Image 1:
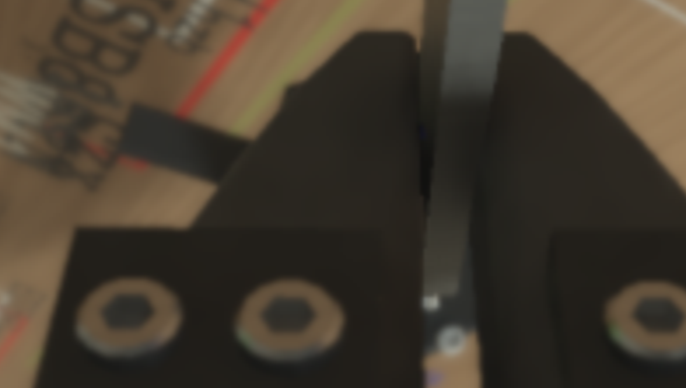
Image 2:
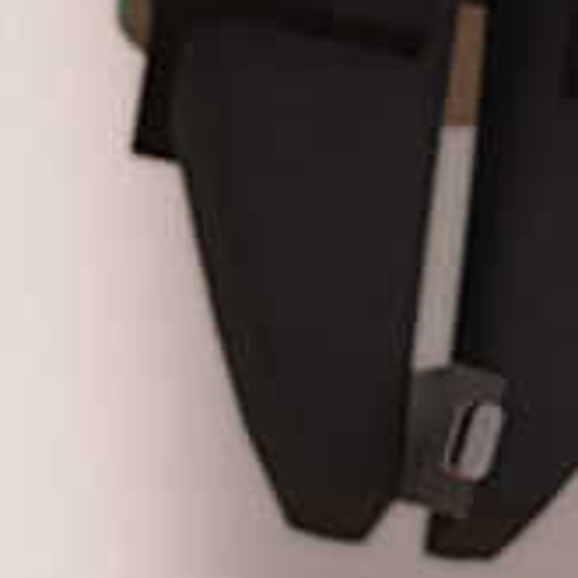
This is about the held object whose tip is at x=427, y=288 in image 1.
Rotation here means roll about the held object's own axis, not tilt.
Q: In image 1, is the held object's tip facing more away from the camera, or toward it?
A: away
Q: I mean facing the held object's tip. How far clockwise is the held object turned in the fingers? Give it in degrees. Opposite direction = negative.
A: 6
